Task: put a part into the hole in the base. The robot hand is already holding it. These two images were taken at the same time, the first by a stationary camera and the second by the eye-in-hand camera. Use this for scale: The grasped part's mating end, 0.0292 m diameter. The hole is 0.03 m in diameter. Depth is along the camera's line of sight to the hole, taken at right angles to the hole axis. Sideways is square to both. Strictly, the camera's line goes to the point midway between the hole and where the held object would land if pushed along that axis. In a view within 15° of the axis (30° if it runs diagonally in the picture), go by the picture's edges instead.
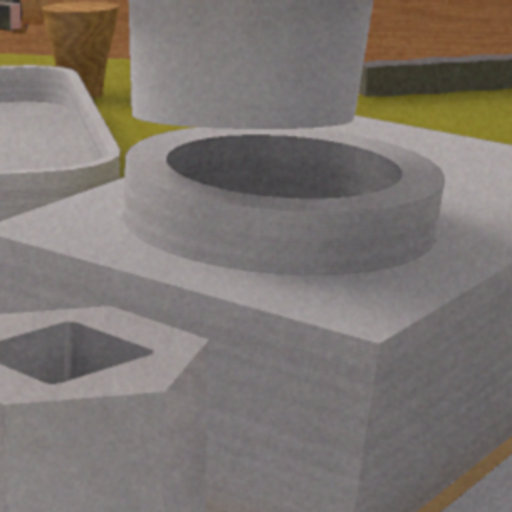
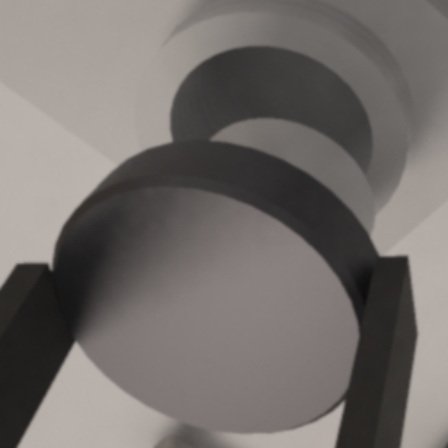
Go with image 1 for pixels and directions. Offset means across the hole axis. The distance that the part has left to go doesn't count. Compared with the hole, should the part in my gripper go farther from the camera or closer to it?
It should go farther from the camera.
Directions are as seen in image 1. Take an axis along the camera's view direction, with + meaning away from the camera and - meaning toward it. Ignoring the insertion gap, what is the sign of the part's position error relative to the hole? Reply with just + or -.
-
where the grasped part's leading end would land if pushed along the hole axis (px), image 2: (294, 174)
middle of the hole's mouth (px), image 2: (272, 136)
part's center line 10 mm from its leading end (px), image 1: (247, 33)
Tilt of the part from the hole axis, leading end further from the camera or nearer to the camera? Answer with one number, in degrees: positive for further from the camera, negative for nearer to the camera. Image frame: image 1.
-7
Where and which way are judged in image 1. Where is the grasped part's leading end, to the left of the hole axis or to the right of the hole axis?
left
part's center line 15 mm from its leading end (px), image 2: (244, 261)
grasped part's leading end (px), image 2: (284, 199)
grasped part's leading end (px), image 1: (241, 116)
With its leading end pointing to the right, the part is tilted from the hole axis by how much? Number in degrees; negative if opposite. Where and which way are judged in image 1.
2
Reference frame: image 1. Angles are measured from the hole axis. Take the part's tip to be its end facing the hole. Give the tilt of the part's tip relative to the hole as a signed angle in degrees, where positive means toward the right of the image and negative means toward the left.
+2°
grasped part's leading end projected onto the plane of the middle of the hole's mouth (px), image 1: (236, 170)
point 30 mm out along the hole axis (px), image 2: (214, 258)
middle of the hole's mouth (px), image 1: (282, 164)
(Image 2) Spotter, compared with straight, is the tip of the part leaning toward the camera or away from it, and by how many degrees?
Toward the camera, 3°
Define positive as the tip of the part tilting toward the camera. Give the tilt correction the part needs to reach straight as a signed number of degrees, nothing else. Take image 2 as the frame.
-3
